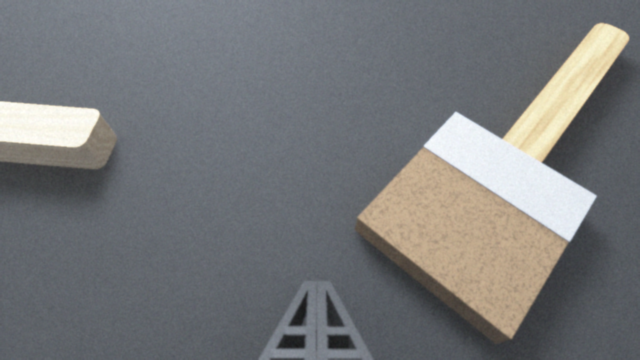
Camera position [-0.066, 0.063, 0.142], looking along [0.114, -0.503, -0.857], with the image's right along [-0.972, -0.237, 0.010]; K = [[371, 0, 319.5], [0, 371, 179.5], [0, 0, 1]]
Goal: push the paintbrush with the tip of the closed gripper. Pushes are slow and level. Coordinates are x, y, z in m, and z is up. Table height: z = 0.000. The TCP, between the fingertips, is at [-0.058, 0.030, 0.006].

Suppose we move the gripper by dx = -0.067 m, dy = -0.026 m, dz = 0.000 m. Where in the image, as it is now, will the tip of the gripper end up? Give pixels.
[507, 265]

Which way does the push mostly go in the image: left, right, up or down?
right

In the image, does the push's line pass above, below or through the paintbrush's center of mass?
Below it

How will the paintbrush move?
It slides, and turns counterclockwise by about 15° (seen from above).
